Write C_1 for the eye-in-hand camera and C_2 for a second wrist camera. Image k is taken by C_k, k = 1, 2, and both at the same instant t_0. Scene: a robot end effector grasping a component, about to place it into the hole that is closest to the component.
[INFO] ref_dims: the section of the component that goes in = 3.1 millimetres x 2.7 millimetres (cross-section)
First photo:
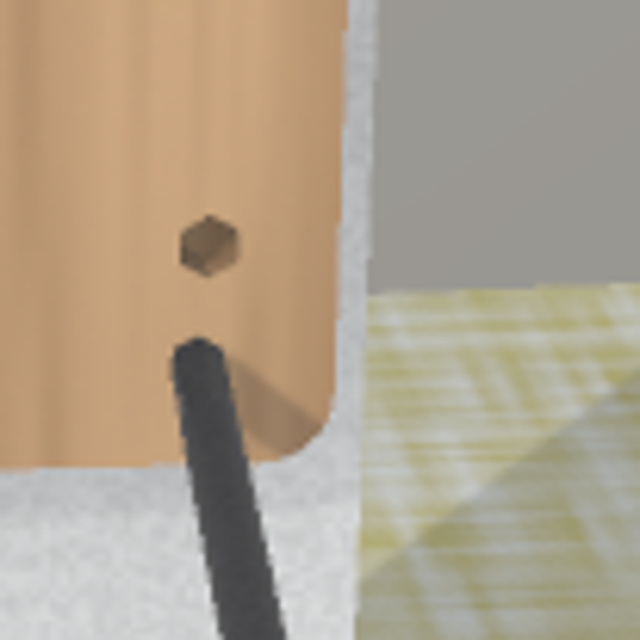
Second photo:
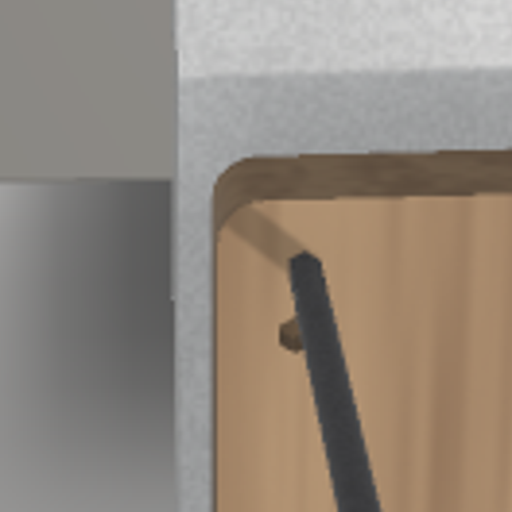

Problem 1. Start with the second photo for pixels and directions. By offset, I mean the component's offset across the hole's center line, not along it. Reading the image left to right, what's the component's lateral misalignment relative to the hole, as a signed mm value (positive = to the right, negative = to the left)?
+2 mm
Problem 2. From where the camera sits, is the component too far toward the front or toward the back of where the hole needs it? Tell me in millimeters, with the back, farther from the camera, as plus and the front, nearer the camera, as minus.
-6 mm
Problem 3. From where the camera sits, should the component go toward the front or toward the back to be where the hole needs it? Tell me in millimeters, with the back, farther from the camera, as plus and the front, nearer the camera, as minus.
+6 mm
